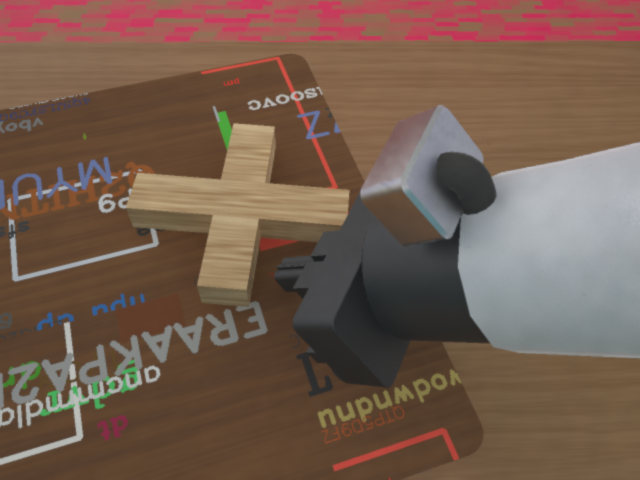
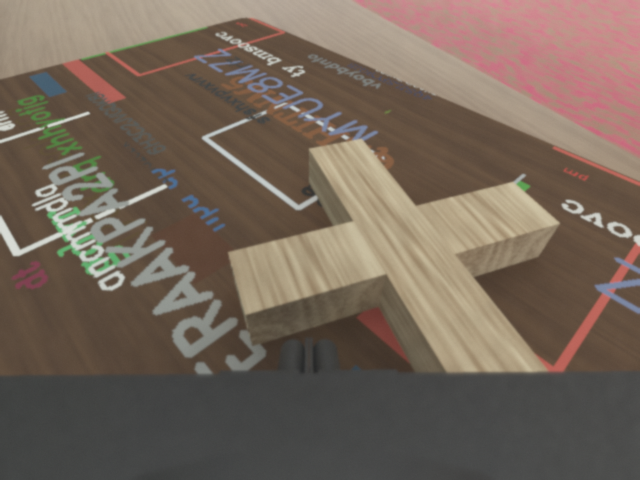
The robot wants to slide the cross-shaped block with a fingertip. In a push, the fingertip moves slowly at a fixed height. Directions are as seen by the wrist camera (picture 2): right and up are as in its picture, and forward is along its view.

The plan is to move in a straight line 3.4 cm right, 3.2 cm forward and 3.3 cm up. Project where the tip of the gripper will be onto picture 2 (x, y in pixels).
(403, 246)

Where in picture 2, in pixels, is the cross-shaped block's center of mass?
(397, 254)

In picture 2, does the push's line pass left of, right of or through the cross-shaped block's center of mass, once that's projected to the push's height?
Through it

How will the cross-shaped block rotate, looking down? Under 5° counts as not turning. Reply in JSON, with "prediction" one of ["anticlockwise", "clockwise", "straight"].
{"prediction": "straight"}

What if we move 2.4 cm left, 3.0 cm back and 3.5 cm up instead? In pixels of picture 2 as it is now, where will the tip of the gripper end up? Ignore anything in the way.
(191, 242)

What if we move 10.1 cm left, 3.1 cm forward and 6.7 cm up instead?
(36, 153)

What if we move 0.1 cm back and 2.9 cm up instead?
(308, 260)
